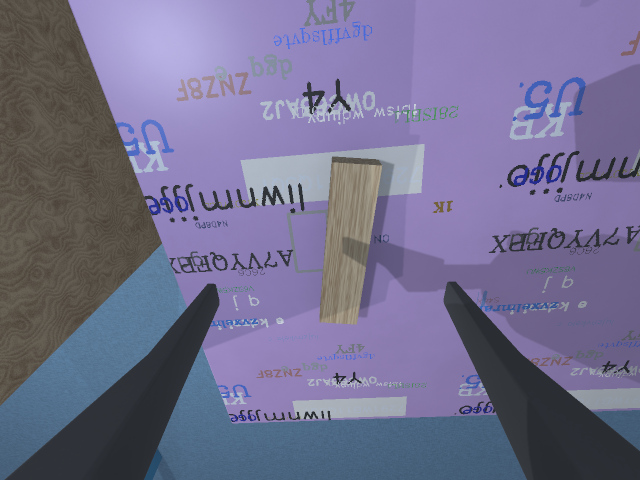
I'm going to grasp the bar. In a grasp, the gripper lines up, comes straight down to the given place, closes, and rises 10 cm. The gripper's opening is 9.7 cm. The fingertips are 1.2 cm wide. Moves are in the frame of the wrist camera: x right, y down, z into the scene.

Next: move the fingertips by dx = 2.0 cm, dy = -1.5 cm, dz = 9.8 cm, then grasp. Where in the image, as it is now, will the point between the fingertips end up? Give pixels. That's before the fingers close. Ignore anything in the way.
[352, 249]

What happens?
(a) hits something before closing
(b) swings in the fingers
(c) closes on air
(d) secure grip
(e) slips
c
